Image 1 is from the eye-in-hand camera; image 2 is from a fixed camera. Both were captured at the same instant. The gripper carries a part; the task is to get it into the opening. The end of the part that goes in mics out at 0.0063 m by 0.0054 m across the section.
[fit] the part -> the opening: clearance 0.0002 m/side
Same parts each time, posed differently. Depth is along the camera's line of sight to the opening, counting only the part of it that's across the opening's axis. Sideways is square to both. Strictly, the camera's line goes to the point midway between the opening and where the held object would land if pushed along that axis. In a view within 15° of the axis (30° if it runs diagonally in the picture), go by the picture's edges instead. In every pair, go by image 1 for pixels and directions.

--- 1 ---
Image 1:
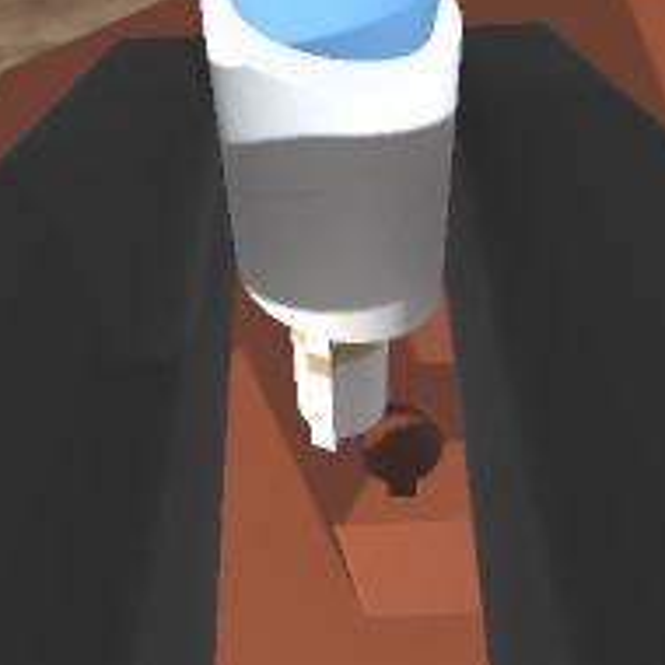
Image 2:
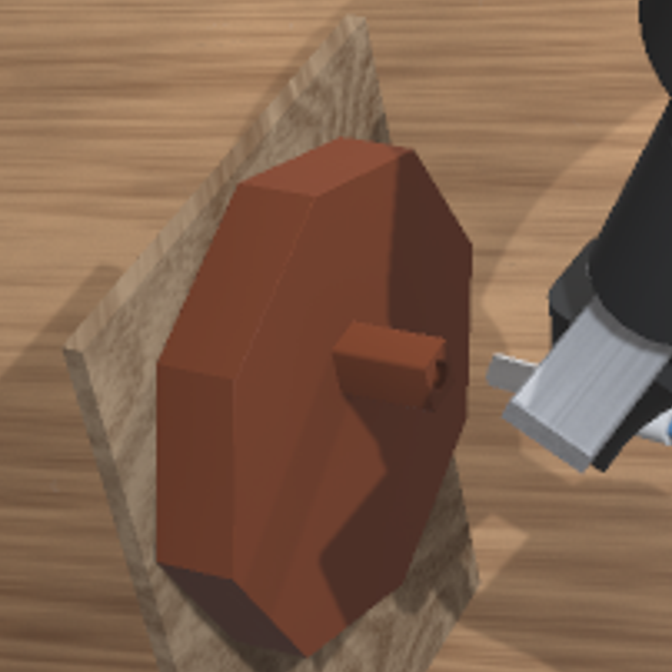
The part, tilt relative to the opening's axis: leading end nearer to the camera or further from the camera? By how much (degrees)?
1° further
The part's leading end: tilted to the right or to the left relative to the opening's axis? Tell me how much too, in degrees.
6° left
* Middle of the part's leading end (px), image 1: (342, 397)
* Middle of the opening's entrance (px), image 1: (399, 442)
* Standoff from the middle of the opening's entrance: 10 mm

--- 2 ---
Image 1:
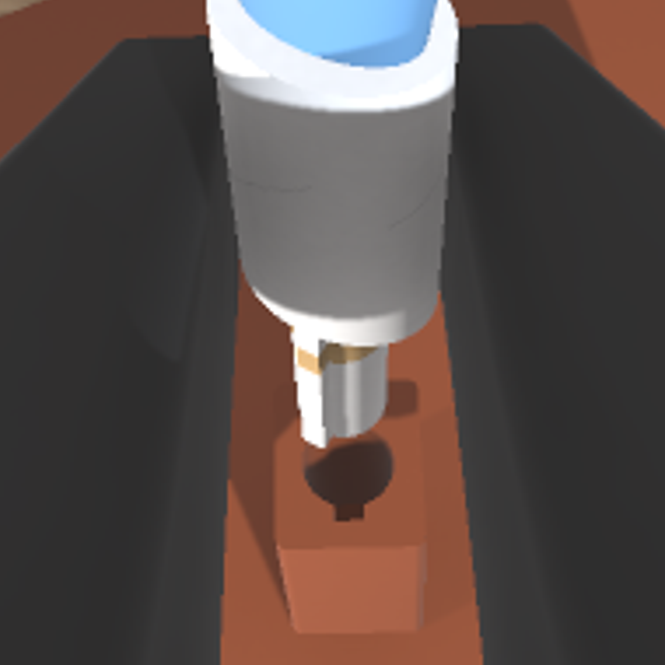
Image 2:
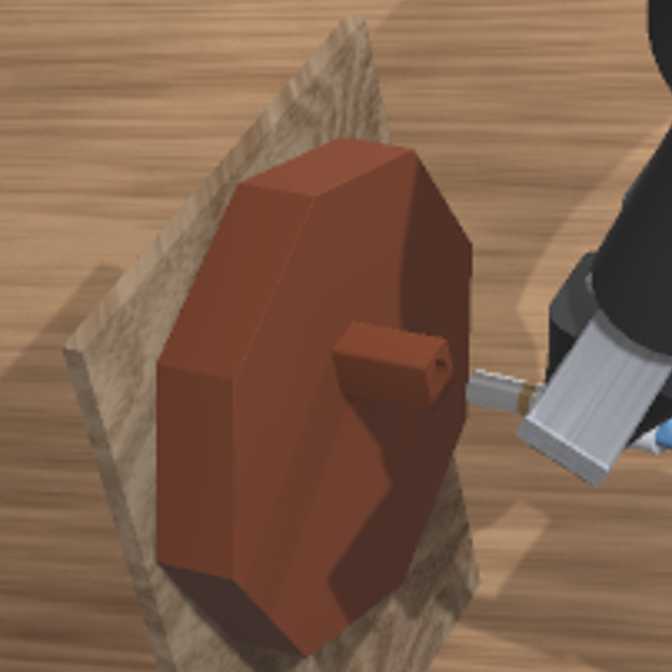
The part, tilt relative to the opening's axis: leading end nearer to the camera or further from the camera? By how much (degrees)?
1° nearer
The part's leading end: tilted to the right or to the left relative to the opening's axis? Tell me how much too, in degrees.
1° left
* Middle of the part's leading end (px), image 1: (342, 397)
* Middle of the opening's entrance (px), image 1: (347, 462)
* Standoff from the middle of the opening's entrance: 6 mm

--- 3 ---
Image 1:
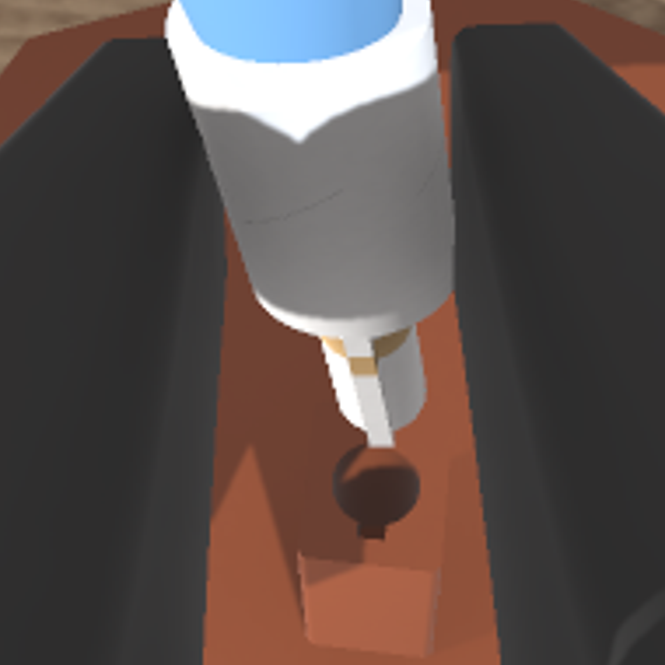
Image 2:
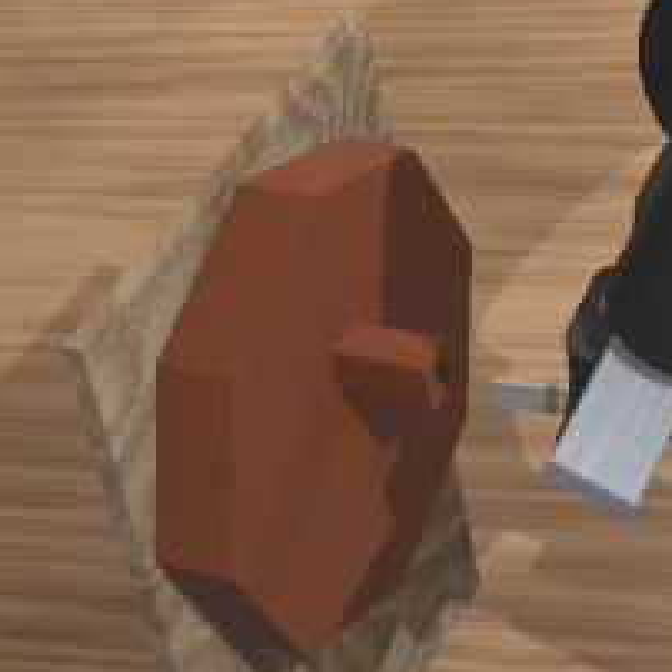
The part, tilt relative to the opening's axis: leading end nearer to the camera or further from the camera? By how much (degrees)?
1° further
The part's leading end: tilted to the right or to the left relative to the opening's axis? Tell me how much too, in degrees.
5° right
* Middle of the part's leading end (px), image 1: (382, 392)
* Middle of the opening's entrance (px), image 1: (376, 483)
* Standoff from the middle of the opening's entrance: 12 mm

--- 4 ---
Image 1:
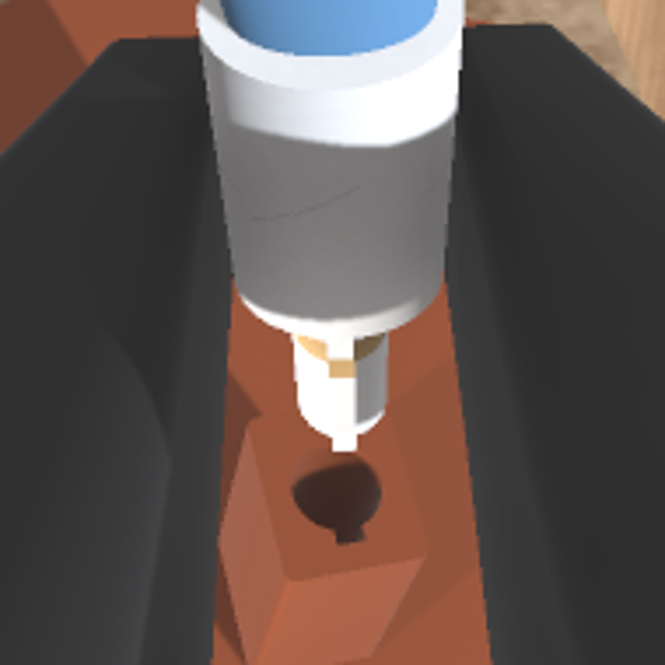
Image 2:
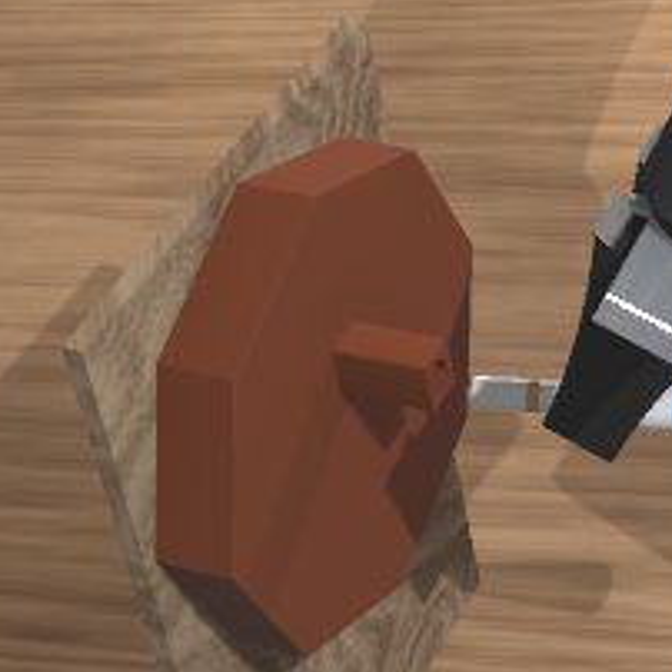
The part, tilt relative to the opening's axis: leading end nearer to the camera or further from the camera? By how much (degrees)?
5° further
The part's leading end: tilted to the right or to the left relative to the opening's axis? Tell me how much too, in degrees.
8° right
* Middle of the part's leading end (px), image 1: (342, 397)
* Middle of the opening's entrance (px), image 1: (336, 486)
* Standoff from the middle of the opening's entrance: 7 mm

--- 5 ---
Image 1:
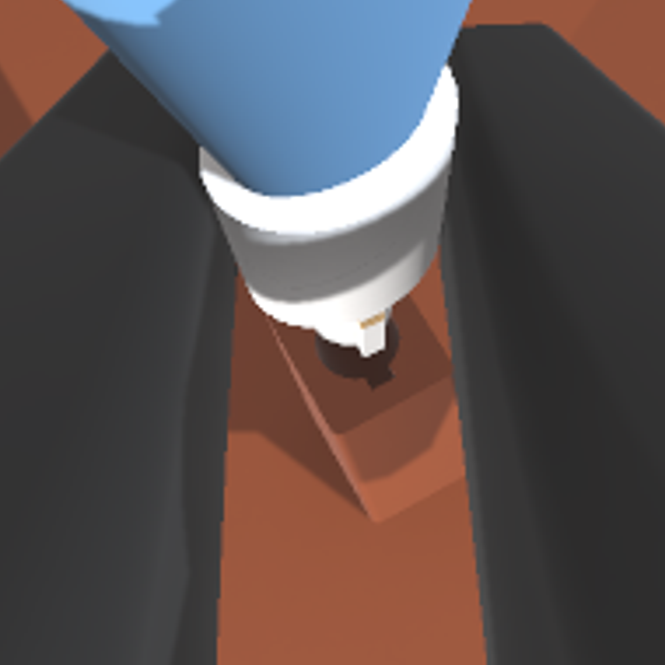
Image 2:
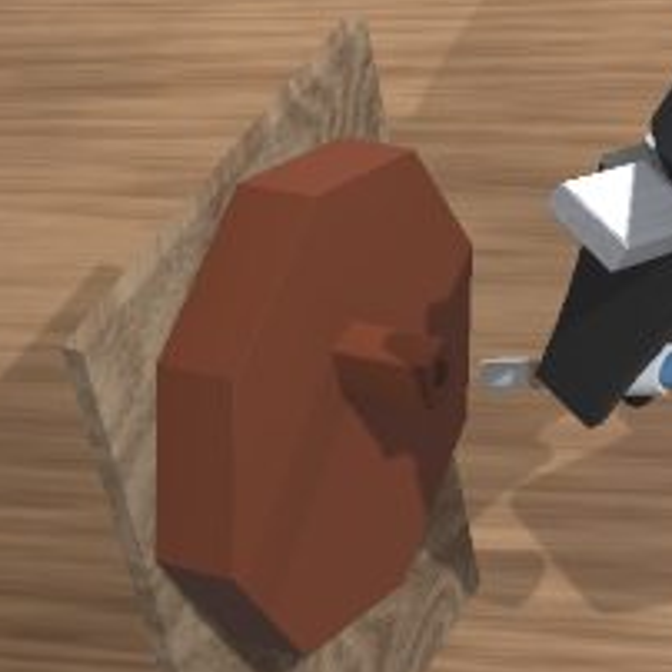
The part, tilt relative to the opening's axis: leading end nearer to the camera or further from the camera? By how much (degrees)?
15° further
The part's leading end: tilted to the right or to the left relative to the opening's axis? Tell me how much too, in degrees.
2° left
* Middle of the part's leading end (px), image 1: (349, 302)
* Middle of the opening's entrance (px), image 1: (357, 338)
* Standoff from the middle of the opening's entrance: 10 mm

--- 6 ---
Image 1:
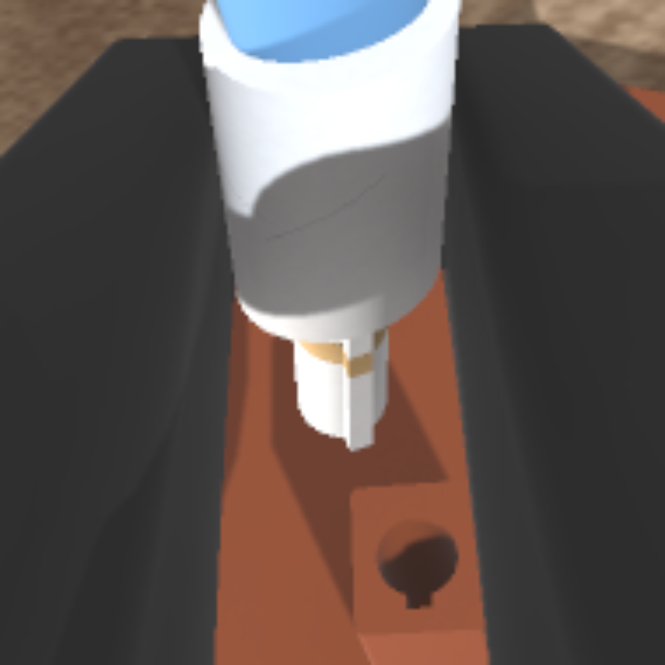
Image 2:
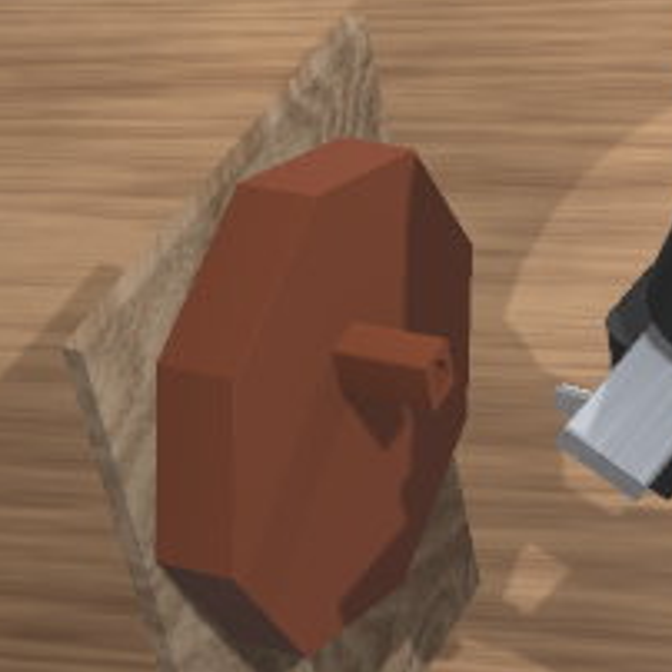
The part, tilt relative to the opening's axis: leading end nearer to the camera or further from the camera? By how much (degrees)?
4° further
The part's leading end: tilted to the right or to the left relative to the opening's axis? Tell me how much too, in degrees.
7° left
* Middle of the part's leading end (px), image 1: (342, 397)
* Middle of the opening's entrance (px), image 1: (417, 556)
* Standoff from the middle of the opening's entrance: 24 mm
